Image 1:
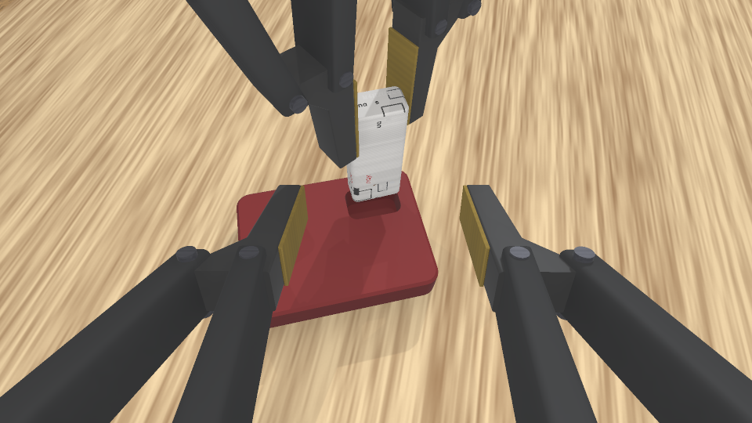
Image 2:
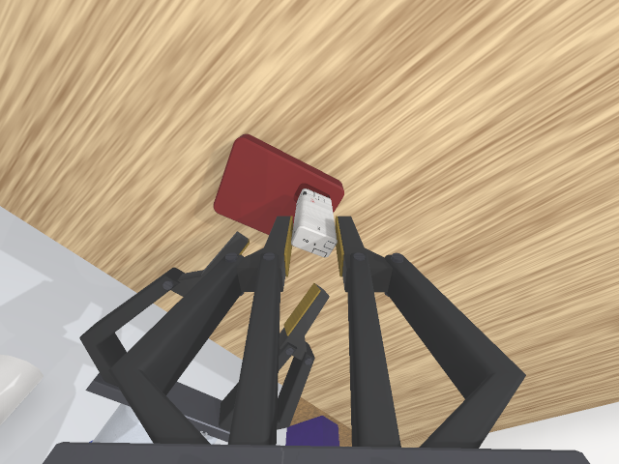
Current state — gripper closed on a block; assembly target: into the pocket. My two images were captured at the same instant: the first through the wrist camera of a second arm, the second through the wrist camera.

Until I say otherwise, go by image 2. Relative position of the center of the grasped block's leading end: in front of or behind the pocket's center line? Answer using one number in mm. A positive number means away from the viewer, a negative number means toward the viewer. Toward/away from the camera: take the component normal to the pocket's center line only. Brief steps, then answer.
Image 2: tip at [314, 201], pocket at [311, 198]
Image 1: tip at [373, 186], pocket at [372, 201]
Let g be the gap along the axis, d the offset away from image 2's camera, and s the offset to the right in image 2
s ≈ 1.5 mm
In image 2 it looks 2.1 mm out along the axis: 0.4 g + 0.92 d - 0.01 s = 2.1
In image 1 it looks 6.5 mm out along the axis: 0.54 g - 0.65 d + 0.55 s = 6.5
Solving: g = 8.7 mm, d = -1.5 mm
Answer: -1.5
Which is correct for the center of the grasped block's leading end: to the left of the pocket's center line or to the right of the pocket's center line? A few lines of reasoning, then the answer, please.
Tip at [314, 201], pocket at [311, 198]
Gap along the axis ≈ 8.7 mm
Pushed straight in, it lands at [314, 196]
Its miss has a component of 2.2 px to the right
Scale that way ≈ 1.4 px/mm
Offset = 2.2 / 1.4 = 1.6 mm
Answer: Right
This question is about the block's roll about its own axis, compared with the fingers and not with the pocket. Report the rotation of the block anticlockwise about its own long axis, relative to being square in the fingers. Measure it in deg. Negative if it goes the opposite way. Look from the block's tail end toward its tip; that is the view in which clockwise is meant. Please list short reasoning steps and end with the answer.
Across its tip, its midline runs from [300, 195] to [327, 206]
Square in the fingers, that would run from [299, 201] to [328, 201]
So it's rolled about 25° clockwise
Answer: -25
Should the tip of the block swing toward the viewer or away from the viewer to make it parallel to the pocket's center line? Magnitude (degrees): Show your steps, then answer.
If it were straight, the block would be seen about 24° from end-on
It's seen about 24° from end-on
Its tail end leans 24 - 24 = 0°
Answer: 0 degrees
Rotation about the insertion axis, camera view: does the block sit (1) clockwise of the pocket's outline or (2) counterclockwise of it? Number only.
2
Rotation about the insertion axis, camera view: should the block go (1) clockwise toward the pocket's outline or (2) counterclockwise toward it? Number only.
1
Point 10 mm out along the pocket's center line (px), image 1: [373, 189]
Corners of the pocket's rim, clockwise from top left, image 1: [343, 191], [394, 182], [402, 210], [350, 220]
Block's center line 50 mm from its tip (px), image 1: [375, 104]
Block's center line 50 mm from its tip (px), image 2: [314, 241]
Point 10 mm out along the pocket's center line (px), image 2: [311, 204]
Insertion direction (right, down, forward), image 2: [0.02, -0.52, 0.85]
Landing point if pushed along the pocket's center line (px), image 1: [373, 197]
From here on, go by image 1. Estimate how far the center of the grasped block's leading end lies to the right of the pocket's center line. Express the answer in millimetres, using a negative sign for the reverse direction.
0.2
